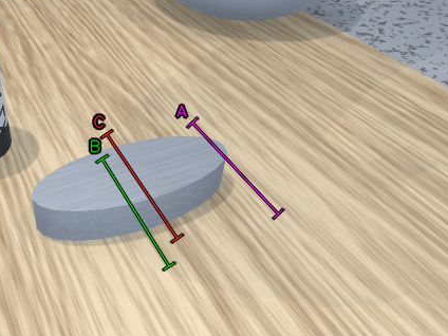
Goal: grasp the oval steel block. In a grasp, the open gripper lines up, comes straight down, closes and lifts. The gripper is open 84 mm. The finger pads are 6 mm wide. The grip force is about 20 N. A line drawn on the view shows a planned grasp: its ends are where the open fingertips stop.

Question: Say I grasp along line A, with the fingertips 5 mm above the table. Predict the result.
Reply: The fingers miss it, and close on air.
